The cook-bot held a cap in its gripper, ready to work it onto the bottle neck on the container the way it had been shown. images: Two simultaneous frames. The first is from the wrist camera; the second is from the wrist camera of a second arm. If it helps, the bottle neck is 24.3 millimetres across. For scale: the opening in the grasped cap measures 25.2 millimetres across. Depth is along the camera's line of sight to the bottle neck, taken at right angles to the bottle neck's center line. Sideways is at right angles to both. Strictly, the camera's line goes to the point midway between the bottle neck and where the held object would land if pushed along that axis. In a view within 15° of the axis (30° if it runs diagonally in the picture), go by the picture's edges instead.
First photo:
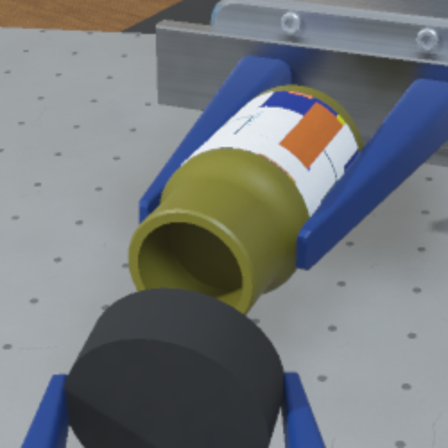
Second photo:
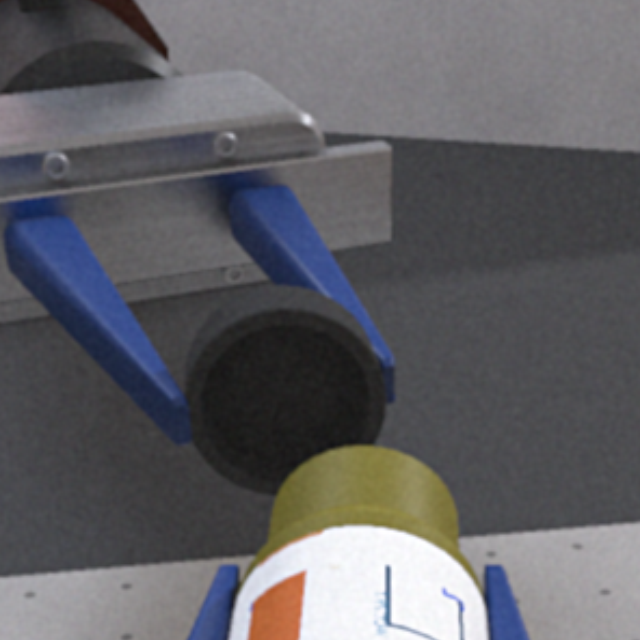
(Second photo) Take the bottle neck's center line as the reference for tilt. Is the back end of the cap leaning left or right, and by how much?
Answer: Left, 7°
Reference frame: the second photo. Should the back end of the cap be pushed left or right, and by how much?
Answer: Right, 7°
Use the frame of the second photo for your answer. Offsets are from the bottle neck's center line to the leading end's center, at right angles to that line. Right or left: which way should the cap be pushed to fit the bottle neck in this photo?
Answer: It should be pushed to the right.
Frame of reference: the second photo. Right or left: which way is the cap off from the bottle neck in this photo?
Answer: It's off to the left.
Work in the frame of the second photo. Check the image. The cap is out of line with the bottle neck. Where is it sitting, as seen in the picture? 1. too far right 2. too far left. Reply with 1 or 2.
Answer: 2
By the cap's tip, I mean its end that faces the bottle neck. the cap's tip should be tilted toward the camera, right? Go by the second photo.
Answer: no
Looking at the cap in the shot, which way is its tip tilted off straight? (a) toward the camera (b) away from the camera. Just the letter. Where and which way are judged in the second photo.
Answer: a
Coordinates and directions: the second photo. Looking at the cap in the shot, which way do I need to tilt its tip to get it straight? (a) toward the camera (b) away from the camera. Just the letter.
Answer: b
